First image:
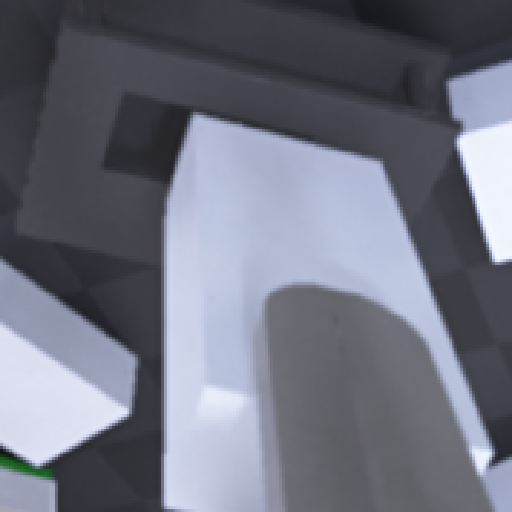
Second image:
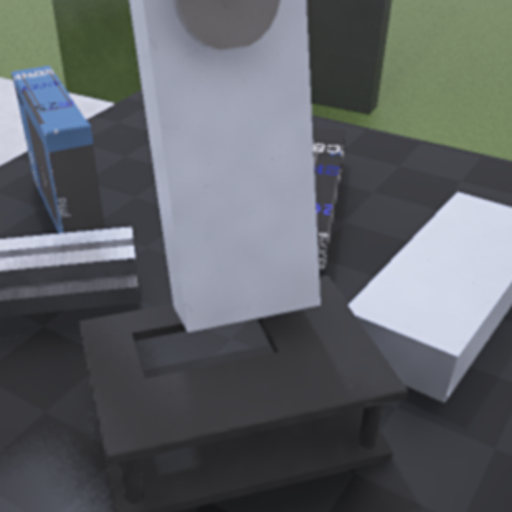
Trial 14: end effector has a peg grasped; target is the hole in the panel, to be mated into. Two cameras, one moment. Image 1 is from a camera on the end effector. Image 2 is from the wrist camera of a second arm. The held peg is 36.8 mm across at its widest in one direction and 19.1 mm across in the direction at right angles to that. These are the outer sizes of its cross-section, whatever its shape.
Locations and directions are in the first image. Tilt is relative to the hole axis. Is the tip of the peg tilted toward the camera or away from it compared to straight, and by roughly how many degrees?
Away from the camera, 16°

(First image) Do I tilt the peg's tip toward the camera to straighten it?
Yes.

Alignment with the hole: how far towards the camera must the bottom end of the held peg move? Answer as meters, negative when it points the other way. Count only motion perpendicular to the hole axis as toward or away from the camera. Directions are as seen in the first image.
0.0007

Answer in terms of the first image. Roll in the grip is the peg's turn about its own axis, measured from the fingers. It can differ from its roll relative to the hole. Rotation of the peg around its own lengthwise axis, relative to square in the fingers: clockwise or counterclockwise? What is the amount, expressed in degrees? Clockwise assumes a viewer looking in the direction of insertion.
0 deg

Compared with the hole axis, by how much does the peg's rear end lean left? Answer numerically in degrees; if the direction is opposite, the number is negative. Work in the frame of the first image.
-4

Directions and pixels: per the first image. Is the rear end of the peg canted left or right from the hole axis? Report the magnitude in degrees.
Right, 4 deg
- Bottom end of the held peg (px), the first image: (272, 183)
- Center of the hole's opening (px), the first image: (204, 153)
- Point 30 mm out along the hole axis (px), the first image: (197, 260)
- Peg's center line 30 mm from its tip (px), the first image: (285, 255)
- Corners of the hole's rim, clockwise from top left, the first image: (123, 90), (312, 138), (279, 211), (100, 168)
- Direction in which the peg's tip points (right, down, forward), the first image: [0.00, -0.51, 0.86]
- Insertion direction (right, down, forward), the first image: [0.06, -0.73, 0.68]
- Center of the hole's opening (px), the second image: (203, 342)
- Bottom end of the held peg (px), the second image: (245, 306)
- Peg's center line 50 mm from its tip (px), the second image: (226, 119)
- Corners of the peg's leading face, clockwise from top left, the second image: (174, 307), (295, 283), (320, 304), (188, 332)
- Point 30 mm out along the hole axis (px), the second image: (200, 251)
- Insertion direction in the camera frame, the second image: [0.03, 0.75, 0.66]
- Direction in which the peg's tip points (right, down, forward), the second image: [0.12, 0.90, 0.42]
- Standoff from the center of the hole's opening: 0.0076 m
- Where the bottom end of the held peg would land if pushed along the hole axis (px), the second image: (244, 327)
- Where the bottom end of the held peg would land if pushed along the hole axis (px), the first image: (272, 157)

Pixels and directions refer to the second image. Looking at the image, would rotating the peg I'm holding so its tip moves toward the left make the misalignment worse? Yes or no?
No

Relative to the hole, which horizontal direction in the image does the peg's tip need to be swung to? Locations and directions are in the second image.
Left
